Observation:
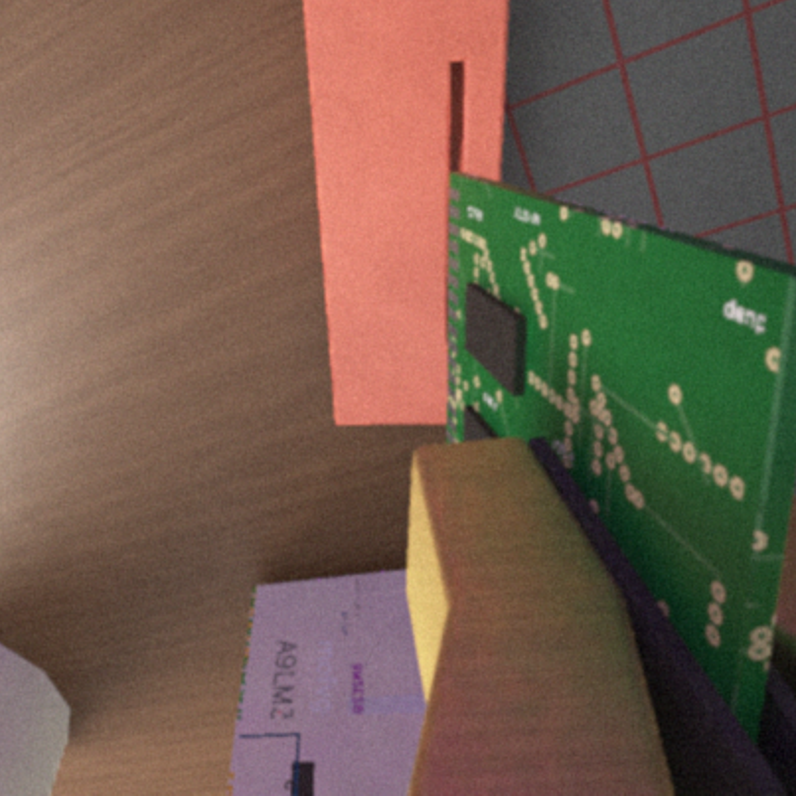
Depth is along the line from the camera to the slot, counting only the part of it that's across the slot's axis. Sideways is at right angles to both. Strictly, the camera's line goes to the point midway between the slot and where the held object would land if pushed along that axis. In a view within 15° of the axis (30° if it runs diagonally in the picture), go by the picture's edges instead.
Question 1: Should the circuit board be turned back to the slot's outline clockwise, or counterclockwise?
counterclockwise
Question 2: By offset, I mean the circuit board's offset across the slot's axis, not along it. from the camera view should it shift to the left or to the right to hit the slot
to the right
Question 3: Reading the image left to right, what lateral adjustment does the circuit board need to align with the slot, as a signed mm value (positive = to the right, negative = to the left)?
+5.6 mm
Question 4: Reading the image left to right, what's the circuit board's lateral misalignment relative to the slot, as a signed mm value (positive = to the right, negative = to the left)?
-5.6 mm
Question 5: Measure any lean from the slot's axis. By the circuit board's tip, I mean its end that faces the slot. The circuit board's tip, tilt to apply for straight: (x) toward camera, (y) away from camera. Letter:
x
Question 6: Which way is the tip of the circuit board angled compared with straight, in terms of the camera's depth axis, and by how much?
Away from the camera, 12°
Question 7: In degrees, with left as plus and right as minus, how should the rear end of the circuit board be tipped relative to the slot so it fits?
+13°
